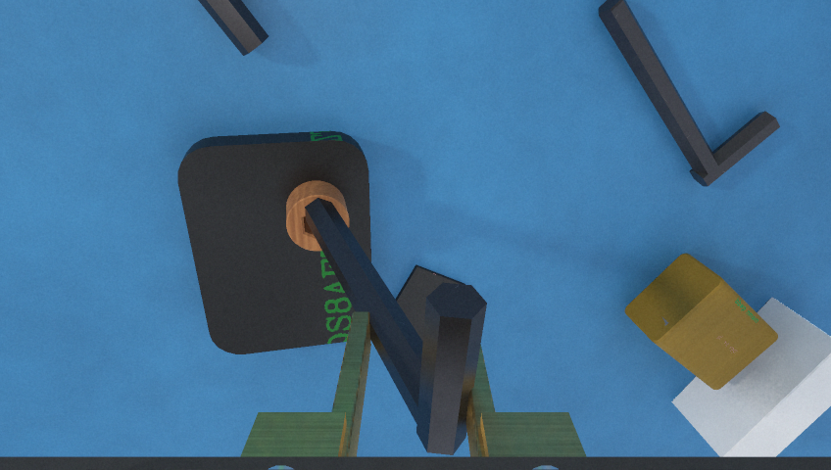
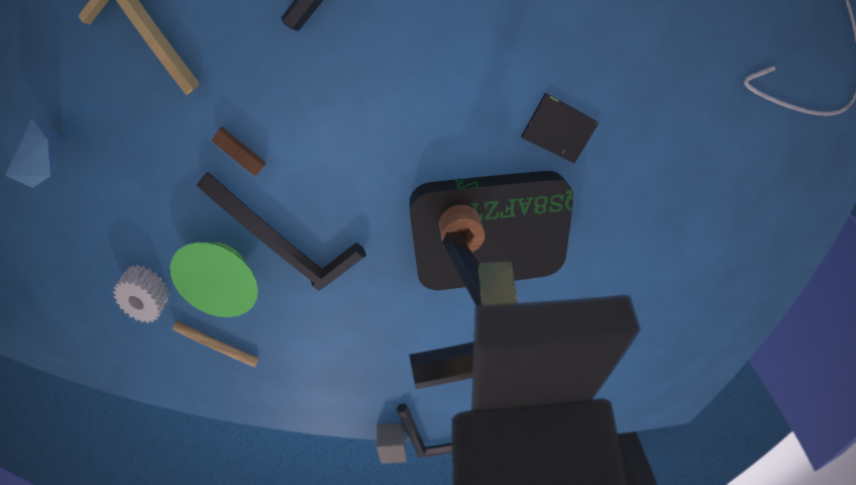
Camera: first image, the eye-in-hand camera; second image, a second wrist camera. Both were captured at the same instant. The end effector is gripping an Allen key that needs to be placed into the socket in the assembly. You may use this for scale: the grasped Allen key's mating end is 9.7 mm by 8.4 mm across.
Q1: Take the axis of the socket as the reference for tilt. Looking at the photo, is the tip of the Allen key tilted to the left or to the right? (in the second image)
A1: To the left.
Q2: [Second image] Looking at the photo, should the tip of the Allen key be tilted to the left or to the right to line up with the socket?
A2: To the right.
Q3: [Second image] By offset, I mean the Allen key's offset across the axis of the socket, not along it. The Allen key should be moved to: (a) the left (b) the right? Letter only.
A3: b
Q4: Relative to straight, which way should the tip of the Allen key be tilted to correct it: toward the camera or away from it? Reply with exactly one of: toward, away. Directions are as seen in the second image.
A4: toward
